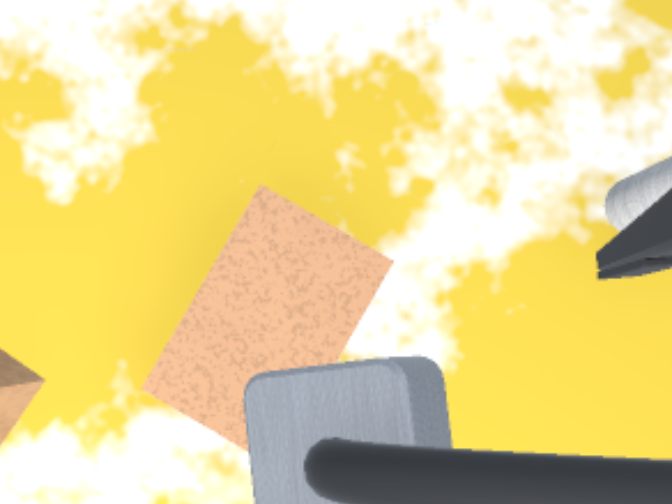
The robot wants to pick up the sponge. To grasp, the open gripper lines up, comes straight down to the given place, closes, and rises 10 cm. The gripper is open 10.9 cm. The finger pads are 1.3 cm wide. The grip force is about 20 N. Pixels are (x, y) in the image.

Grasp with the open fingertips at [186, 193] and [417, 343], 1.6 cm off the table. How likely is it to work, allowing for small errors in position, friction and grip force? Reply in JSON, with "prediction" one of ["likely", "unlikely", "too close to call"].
{"prediction": "likely"}
